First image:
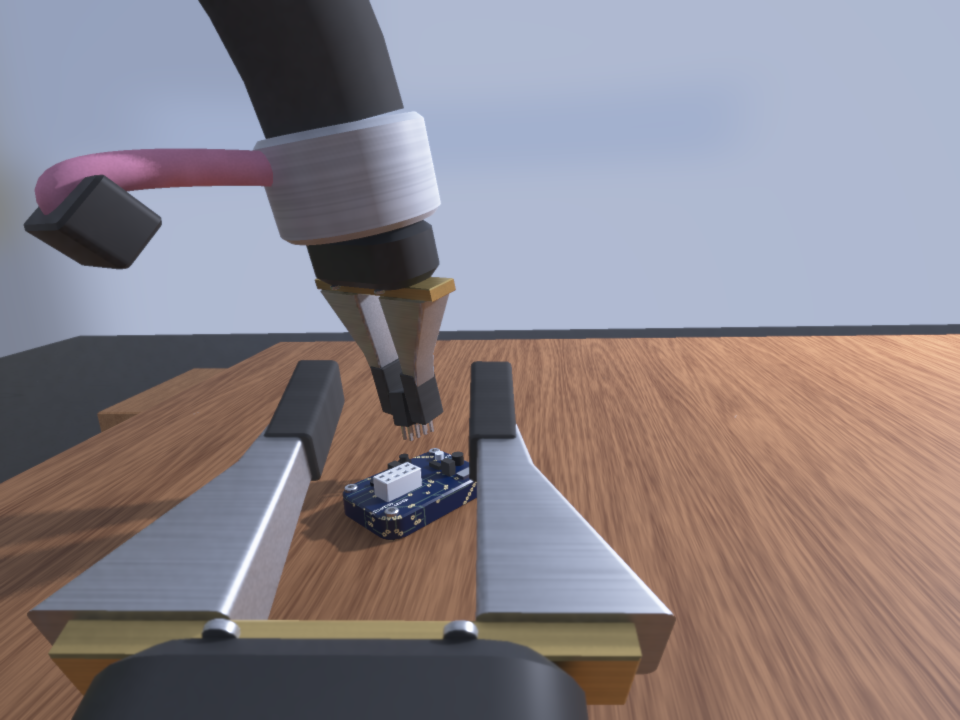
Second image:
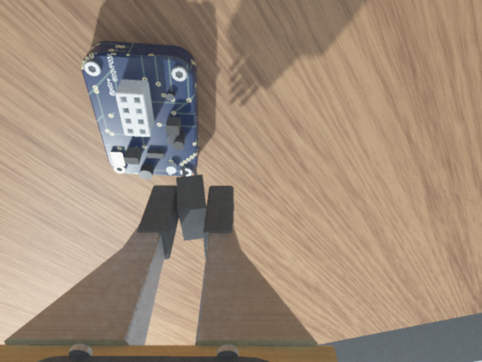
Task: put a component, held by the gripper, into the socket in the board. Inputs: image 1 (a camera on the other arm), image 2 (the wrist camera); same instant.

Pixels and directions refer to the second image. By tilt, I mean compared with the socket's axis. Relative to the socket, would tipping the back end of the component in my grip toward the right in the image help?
No
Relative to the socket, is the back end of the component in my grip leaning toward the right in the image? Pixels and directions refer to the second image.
Yes
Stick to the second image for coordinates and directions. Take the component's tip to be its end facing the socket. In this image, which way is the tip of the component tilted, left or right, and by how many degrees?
Left, 9 degrees
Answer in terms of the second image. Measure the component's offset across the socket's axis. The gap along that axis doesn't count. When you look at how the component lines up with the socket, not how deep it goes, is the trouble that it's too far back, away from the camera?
Yes
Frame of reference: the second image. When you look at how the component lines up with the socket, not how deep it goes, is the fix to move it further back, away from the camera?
No
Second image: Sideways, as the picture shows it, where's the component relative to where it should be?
Too far right
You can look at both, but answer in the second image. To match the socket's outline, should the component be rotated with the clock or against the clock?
with
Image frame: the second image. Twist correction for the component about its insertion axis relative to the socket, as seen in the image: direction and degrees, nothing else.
clockwise 3°
